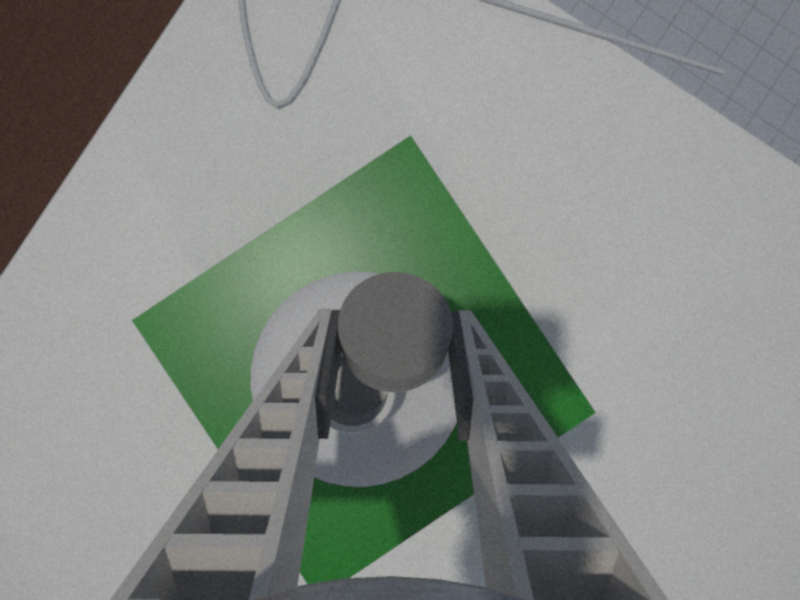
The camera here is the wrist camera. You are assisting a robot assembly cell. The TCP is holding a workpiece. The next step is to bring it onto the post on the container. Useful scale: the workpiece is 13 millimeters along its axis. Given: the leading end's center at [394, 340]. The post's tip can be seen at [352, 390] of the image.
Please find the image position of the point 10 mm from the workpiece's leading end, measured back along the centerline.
[395, 327]
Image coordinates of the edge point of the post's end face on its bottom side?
[352, 432]
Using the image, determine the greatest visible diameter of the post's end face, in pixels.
83 px
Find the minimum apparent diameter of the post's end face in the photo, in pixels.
82 px
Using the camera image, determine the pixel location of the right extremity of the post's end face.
[393, 390]
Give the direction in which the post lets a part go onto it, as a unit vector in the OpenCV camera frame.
[-0.01, 0.01, 1.00]
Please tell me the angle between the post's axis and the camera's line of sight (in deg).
9°
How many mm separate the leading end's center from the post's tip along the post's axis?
Hard to tell from nearly end-on: probably 0 to 14 mm. A side view would help.
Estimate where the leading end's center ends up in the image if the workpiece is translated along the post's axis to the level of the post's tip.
[394, 338]
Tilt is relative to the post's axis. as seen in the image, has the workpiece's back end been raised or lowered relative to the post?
it's been raised.
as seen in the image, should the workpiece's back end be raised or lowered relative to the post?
it should be lowered.
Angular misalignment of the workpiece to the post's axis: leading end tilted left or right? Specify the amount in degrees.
left, 1°
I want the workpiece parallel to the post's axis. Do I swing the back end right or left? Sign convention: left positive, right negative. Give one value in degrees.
1
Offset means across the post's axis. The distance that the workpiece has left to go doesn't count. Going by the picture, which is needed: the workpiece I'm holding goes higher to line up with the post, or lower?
lower
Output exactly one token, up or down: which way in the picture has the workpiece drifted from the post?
up
